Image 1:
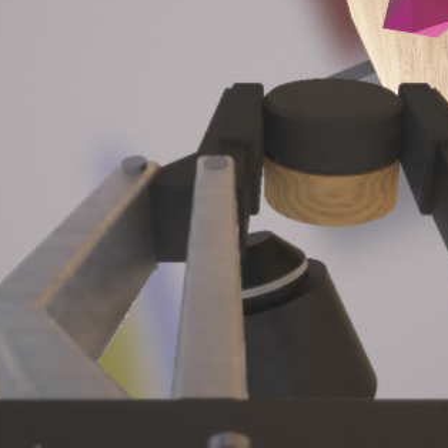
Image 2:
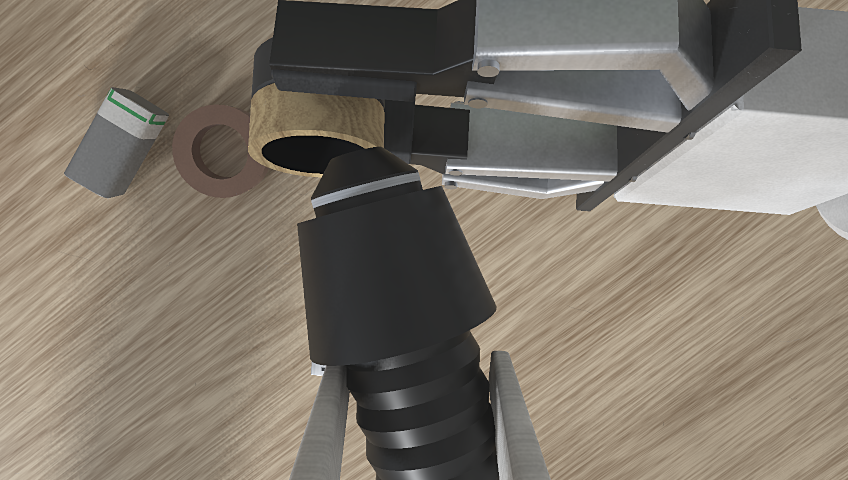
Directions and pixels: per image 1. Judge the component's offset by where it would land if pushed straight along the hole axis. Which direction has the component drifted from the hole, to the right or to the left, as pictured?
It has drifted to the left.
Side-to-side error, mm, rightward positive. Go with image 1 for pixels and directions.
-21 mm
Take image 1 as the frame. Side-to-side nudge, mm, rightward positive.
21 mm
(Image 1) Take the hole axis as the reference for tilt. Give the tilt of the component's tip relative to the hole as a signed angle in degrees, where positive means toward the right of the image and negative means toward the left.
-15°
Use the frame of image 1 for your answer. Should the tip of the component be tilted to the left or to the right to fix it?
The tip should be tilted to the right.
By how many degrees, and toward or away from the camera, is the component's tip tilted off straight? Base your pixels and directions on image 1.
16 degrees, away from the camera.
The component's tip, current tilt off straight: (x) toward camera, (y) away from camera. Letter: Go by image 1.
y
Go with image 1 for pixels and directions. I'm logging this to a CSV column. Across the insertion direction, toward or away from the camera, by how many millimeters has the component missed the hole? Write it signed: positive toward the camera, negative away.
12
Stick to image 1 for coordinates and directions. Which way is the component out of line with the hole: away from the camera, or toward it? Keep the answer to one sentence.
It is out of line toward the camera.
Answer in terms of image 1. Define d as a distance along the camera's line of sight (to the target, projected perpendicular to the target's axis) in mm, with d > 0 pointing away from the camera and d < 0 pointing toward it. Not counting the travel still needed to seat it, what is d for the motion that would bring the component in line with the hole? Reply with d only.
12
